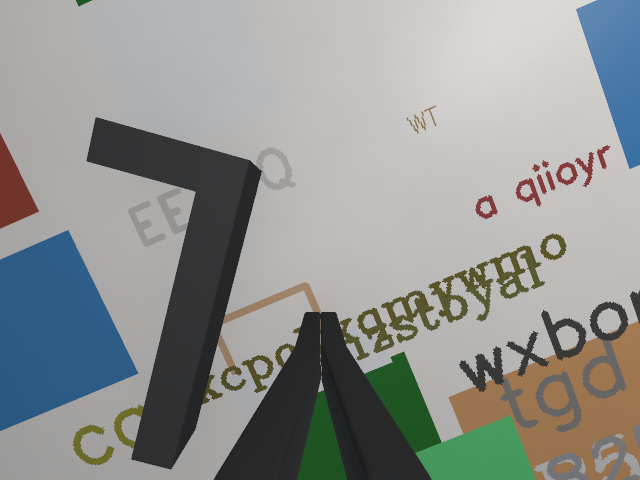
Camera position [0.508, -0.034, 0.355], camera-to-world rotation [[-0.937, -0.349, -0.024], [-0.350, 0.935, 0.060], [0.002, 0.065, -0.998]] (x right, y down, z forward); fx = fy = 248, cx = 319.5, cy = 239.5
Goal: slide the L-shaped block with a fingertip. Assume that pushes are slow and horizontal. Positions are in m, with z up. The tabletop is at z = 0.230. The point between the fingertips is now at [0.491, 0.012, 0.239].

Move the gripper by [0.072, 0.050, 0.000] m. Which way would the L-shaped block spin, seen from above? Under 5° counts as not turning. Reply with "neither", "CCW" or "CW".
CW
